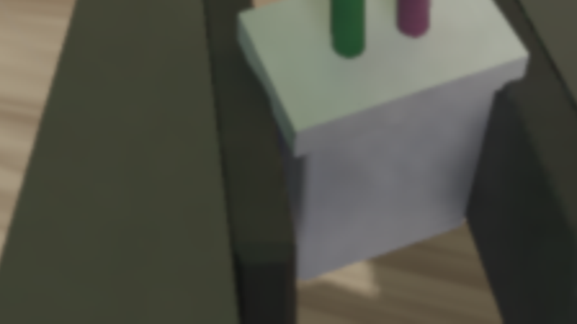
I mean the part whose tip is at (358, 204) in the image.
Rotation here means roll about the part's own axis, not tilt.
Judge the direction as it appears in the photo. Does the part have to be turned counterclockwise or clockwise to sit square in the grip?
clockwise
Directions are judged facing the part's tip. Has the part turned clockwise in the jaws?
yes
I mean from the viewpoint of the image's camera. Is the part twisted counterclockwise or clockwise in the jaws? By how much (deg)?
counterclockwise, 18°
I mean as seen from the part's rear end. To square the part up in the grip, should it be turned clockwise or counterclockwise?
clockwise
